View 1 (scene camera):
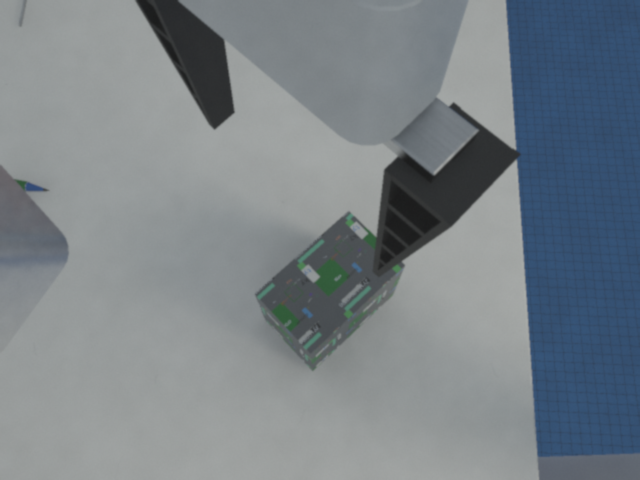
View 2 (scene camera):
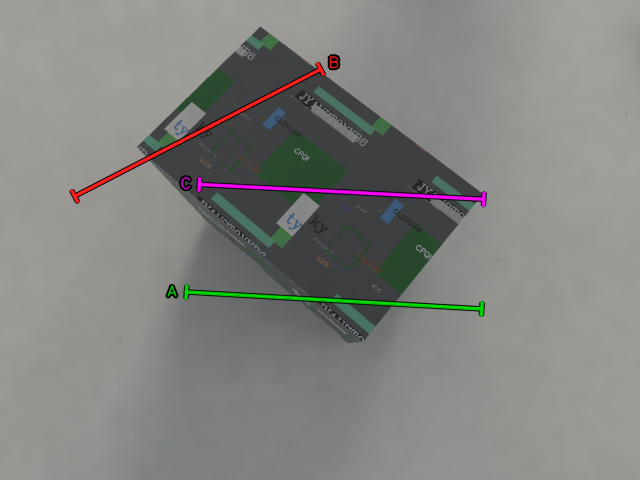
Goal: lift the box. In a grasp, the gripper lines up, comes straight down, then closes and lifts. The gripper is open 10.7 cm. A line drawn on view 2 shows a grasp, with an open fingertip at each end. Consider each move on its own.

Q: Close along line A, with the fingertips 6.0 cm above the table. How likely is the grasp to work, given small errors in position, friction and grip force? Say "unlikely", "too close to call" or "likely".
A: unlikely

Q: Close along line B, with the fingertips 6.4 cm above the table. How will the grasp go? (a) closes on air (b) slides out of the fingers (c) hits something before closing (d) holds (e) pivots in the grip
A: b

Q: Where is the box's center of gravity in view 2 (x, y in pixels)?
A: (310, 210)
